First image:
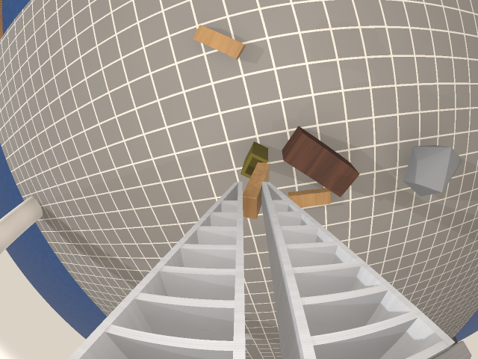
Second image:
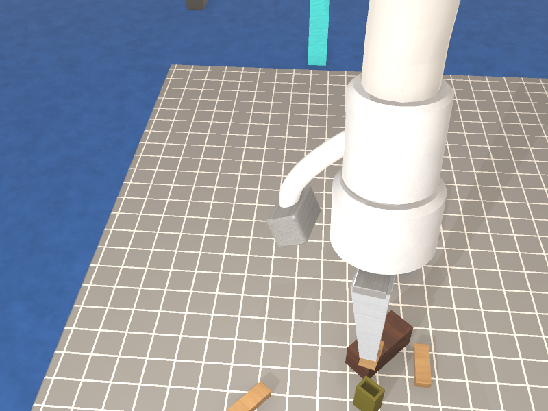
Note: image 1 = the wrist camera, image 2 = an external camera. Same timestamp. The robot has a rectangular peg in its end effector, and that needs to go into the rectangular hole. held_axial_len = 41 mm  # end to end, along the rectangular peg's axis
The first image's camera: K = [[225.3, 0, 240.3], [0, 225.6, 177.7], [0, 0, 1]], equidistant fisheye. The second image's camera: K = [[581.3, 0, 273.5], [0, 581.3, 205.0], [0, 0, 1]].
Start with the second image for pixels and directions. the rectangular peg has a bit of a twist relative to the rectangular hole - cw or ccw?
ccw

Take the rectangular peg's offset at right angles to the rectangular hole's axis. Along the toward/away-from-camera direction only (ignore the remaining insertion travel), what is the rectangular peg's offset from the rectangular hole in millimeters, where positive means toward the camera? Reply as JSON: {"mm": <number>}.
{"mm": -8}

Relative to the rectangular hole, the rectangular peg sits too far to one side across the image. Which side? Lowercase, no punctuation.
left

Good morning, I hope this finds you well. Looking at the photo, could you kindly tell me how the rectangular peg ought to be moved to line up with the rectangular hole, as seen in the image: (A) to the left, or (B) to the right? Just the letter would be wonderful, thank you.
B
